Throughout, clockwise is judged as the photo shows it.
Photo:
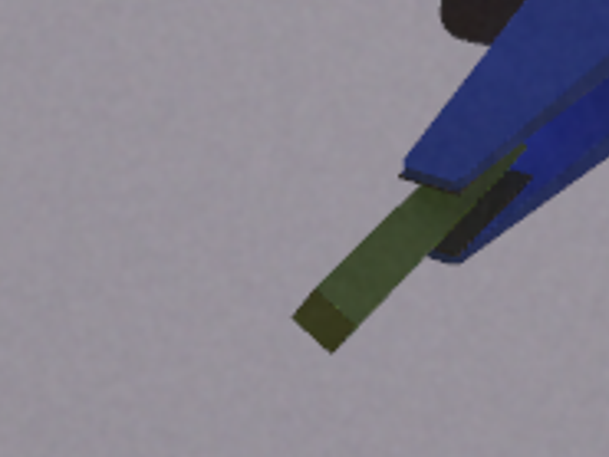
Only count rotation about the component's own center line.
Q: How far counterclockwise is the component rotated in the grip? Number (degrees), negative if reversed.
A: -31.7

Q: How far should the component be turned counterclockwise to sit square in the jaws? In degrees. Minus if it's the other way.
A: 31.7
